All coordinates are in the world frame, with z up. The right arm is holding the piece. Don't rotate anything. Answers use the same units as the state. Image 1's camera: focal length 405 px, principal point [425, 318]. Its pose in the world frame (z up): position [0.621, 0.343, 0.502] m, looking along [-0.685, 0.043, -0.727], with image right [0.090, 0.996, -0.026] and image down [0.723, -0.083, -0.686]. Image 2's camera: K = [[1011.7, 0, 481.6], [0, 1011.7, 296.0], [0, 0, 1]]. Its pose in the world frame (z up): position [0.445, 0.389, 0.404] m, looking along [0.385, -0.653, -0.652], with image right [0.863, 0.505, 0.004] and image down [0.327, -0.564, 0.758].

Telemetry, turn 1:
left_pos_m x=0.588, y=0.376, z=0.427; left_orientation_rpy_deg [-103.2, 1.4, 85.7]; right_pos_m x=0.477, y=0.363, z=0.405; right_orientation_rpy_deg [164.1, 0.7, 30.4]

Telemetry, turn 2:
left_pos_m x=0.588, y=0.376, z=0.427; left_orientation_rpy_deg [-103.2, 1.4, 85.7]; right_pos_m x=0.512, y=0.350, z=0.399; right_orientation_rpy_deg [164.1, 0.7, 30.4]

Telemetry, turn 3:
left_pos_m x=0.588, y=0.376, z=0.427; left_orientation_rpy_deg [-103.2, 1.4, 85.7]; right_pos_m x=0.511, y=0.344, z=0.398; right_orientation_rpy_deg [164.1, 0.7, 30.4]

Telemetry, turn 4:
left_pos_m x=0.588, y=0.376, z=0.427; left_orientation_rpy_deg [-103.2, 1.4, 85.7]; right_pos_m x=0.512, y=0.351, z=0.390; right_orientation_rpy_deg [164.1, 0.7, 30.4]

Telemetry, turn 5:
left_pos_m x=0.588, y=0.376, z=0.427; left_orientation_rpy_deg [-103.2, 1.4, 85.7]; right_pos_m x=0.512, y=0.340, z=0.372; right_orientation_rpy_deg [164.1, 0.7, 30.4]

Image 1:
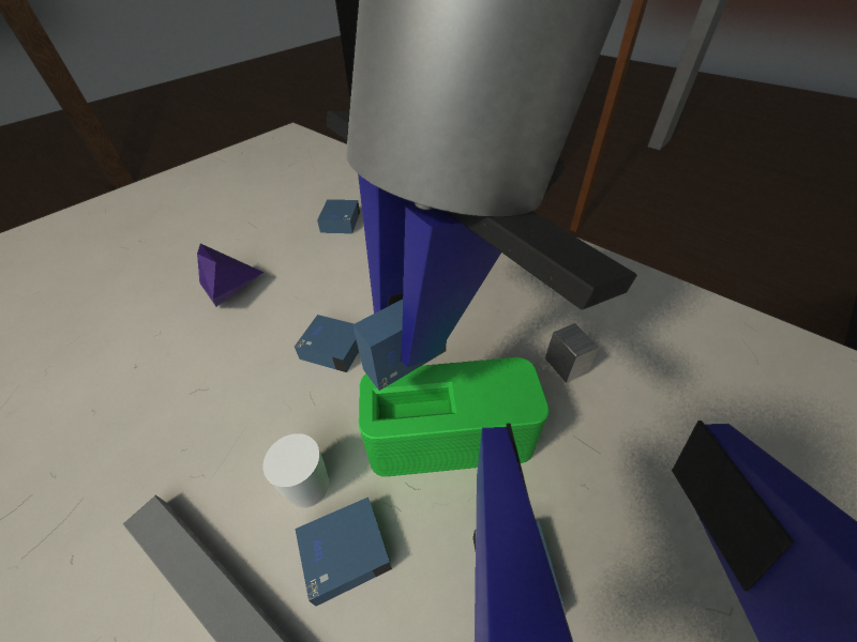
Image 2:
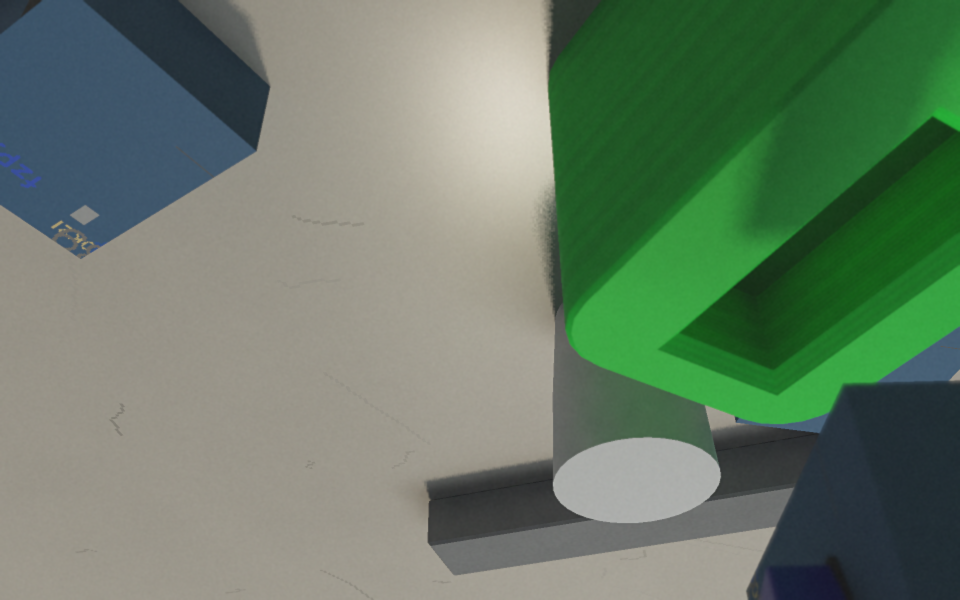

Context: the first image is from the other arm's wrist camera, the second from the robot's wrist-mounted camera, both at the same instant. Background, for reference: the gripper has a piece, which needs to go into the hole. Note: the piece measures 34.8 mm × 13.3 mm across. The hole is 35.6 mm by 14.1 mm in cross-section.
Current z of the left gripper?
0.427
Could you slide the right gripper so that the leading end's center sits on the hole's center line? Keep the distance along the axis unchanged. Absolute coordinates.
x=0.516, y=0.342, z=0.372
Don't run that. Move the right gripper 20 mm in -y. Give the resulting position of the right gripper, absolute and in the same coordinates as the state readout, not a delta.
x=0.512, y=0.320, z=0.372
